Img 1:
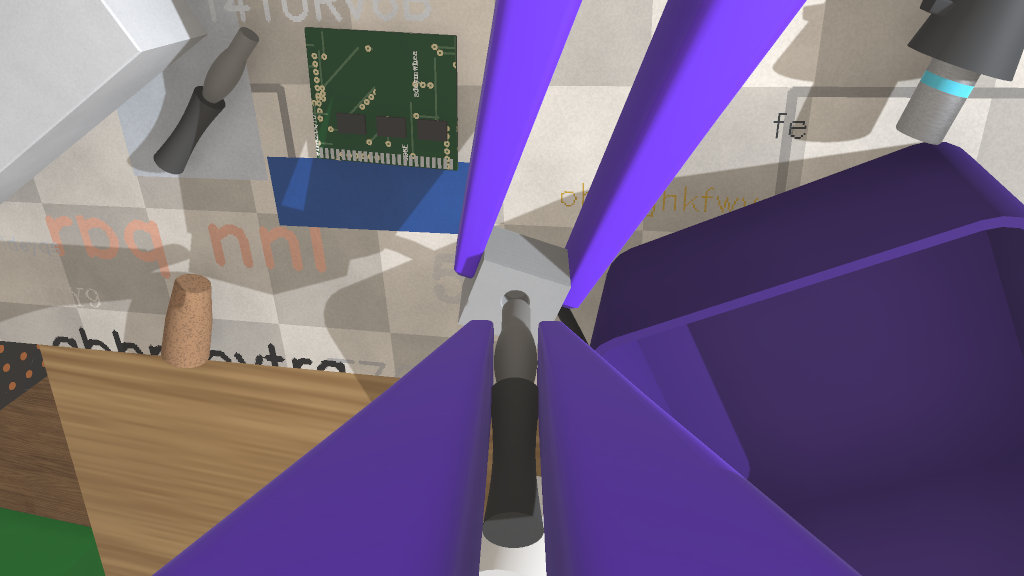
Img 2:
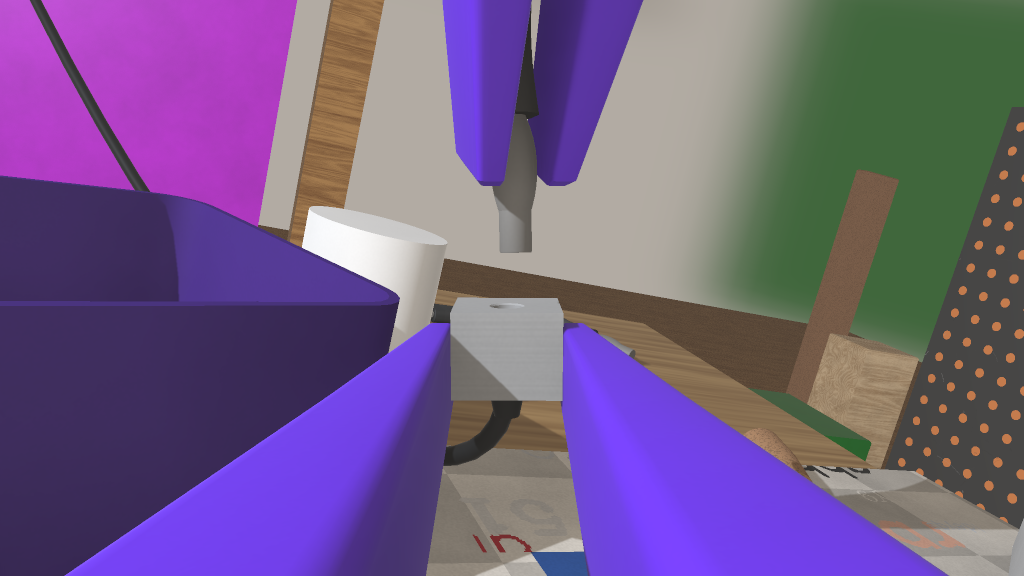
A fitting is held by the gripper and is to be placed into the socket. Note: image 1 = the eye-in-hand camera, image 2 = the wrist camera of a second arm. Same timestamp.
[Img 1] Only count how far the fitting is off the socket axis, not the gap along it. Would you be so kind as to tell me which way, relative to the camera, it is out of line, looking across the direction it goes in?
Toward the camera
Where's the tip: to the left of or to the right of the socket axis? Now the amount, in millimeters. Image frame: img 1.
Right, 0.3 mm
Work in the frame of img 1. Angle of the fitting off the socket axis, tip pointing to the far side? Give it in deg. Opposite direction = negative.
-5
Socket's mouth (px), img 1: [515, 302]
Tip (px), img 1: [516, 309]
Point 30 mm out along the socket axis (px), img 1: [513, 379]
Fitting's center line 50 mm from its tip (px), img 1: [513, 483]
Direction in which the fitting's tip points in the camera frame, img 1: [0.02, -0.63, 0.78]
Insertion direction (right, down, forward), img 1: [0.02, -0.56, 0.83]
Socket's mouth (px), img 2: [506, 305]
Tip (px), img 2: [515, 252]
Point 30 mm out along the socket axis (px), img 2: [507, 165]
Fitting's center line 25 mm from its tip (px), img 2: [513, 130]
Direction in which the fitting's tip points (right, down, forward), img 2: [0.03, 1.00, 0.06]
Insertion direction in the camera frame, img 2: [0.00, 0.99, 0.14]
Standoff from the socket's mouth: 12.2 mm
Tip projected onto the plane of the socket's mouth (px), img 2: [515, 310]
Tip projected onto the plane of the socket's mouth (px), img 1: [516, 280]
